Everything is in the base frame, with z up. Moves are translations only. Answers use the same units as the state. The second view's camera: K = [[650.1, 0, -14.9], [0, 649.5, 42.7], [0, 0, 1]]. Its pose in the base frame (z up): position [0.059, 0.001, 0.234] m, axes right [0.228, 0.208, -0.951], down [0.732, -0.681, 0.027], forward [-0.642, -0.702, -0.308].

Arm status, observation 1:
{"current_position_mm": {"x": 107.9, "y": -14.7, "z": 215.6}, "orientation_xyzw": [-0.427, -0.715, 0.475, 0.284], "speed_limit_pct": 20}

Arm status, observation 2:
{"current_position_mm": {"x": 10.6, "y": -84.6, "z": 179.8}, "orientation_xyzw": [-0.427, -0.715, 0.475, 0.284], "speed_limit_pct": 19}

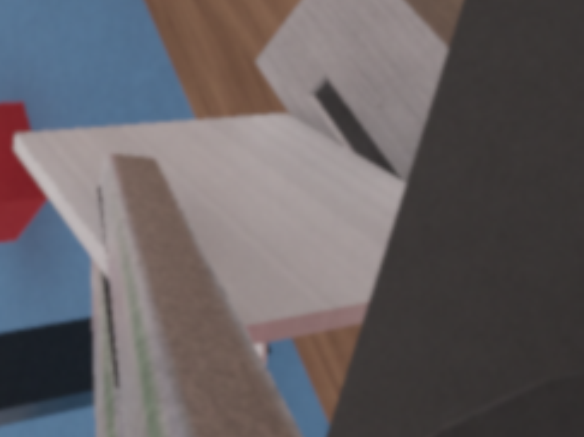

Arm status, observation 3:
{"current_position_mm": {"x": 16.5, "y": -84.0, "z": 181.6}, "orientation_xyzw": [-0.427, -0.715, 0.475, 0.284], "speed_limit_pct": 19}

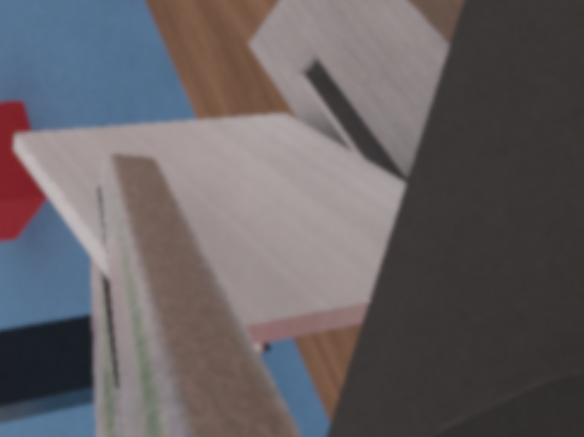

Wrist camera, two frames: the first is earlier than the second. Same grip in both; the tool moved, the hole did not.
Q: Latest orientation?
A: [-0.427, -0.715, 0.475, 0.284]
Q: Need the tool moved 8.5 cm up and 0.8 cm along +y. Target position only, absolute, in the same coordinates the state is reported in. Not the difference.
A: {"x": 16.5, "y": -76.0, "z": 266.6}
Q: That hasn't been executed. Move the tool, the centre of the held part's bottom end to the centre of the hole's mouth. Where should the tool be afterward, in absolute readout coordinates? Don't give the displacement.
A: {"x": 15.2, "y": -85.1, "z": 179.6}
